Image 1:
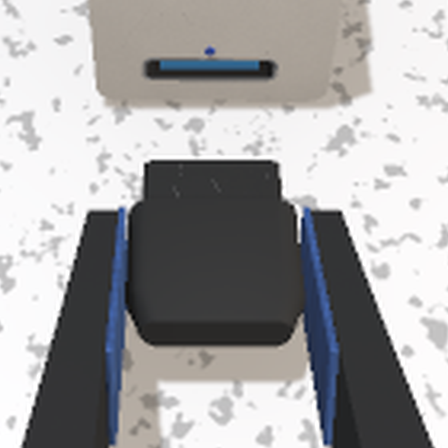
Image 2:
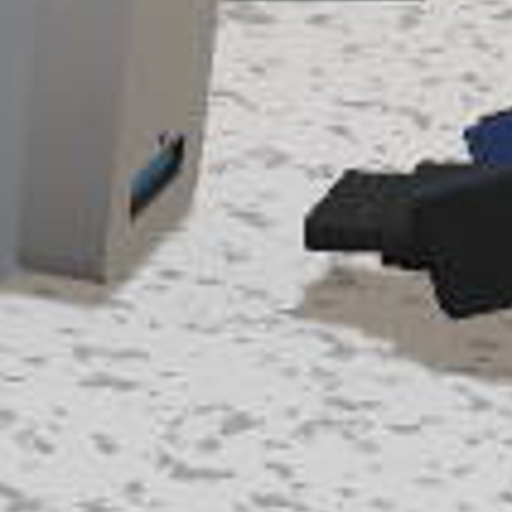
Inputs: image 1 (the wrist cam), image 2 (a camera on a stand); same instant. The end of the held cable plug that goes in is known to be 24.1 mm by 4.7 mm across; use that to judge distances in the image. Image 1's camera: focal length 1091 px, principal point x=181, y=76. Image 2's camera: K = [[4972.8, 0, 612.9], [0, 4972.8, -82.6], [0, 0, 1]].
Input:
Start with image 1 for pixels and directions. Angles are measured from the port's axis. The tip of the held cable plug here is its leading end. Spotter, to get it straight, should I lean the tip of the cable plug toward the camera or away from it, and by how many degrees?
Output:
Toward the camera, 8°
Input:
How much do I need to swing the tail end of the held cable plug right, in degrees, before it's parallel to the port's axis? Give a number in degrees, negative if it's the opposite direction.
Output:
-1
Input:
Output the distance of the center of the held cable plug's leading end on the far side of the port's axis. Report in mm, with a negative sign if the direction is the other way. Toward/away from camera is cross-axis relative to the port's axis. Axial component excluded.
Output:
0.2
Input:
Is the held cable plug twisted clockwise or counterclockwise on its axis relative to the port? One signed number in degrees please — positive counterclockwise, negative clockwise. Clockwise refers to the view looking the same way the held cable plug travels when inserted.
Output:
0
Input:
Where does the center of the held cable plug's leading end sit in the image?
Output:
x=211, y=168
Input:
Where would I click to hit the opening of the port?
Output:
x=209, y=69
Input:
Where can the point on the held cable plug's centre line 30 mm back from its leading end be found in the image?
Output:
x=215, y=307
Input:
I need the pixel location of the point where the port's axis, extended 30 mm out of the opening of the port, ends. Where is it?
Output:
x=211, y=199
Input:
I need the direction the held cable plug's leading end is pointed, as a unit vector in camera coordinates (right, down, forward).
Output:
[0.00, -0.66, 0.75]
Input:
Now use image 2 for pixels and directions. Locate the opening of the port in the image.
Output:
x=157, y=176
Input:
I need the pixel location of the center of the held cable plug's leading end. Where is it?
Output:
x=325, y=209
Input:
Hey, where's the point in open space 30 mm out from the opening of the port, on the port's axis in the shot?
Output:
x=374, y=217
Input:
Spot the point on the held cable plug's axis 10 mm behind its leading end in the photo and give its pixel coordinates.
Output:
x=399, y=213
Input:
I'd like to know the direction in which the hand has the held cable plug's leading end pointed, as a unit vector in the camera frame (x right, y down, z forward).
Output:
[-0.98, -0.04, 0.18]
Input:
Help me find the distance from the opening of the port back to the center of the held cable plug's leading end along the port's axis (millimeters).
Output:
23.2 mm
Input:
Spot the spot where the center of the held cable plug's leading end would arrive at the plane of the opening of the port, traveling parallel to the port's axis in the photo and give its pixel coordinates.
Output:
x=157, y=177
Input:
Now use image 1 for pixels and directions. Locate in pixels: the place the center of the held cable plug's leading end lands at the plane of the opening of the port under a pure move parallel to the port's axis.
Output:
x=210, y=70
